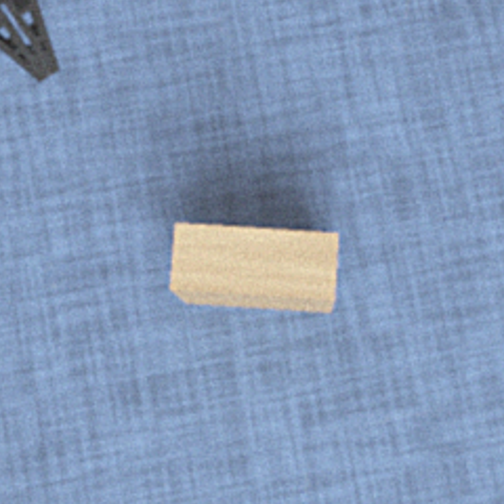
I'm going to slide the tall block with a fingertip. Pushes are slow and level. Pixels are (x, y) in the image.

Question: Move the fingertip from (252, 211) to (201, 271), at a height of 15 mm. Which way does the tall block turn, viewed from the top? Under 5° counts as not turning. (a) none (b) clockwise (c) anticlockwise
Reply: c
